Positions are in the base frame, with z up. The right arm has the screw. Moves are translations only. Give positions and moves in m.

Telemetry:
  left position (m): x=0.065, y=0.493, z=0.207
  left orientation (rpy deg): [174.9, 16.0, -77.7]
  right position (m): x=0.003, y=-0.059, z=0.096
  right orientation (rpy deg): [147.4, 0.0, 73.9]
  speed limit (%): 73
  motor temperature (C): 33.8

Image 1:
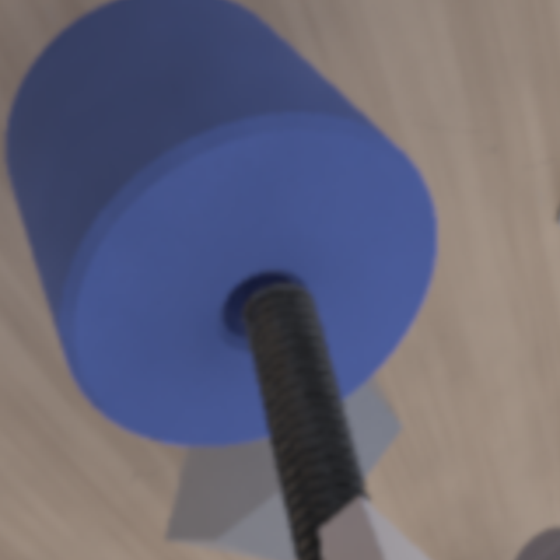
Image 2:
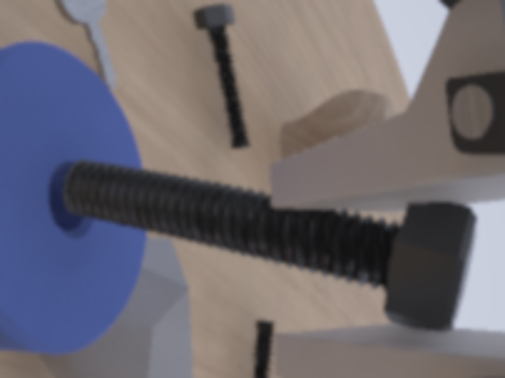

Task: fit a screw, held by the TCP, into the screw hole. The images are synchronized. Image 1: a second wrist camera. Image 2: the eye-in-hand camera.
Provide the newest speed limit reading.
73%

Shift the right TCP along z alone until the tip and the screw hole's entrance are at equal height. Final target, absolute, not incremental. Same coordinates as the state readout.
x=0.003, y=-0.059, z=0.095
